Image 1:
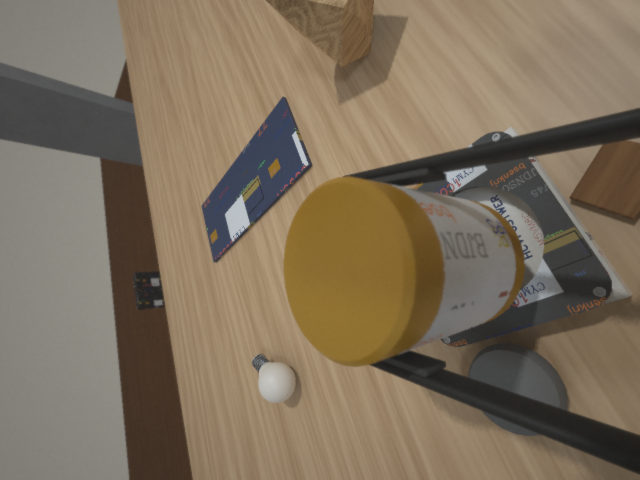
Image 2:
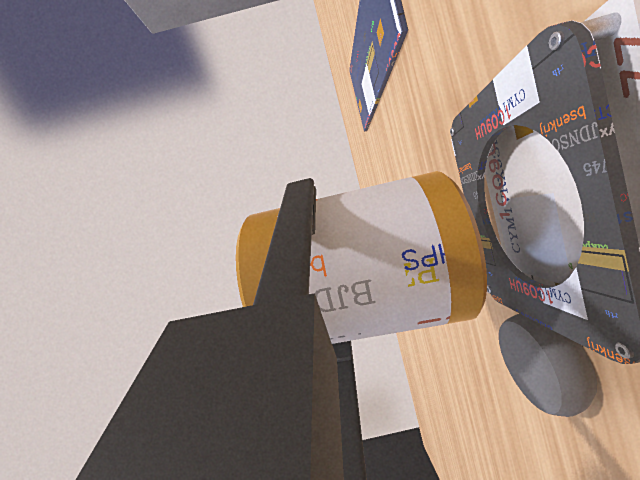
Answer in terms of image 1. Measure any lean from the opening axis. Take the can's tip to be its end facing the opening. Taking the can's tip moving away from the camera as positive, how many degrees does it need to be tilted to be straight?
2°
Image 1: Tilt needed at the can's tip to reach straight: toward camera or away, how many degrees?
Away, 2°
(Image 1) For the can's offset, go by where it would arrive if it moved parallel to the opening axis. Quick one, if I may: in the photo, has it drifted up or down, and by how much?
Down, 8.2 mm
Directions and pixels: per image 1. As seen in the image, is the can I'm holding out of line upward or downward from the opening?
downward
